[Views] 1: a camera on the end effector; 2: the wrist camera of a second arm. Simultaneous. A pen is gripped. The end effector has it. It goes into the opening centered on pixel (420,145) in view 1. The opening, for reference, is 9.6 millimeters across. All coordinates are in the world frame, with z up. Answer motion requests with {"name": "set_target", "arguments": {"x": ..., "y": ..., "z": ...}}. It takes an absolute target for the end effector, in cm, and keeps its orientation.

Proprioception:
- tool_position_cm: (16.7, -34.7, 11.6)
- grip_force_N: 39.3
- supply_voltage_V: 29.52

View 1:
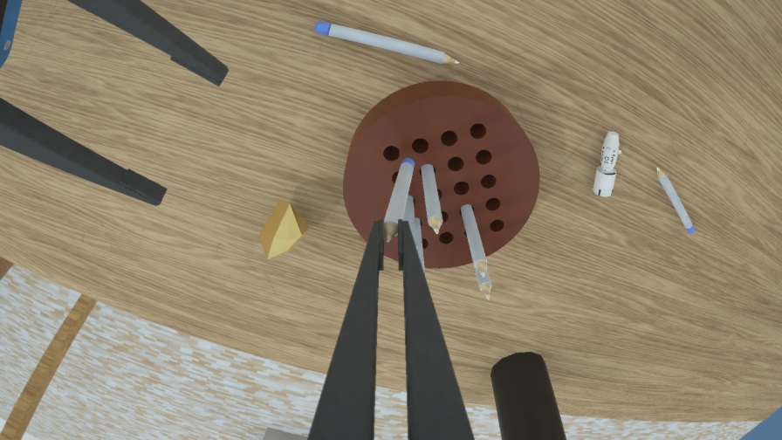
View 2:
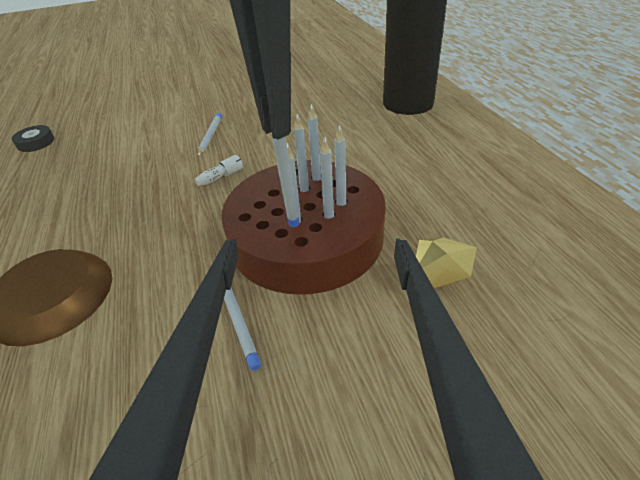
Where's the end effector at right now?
(16.7, -34.7, 11.6)
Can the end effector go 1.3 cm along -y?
{"name": "set_target", "arguments": {"x": 16.7, "y": -36.0, "z": 11.6}}
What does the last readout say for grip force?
39.3 N
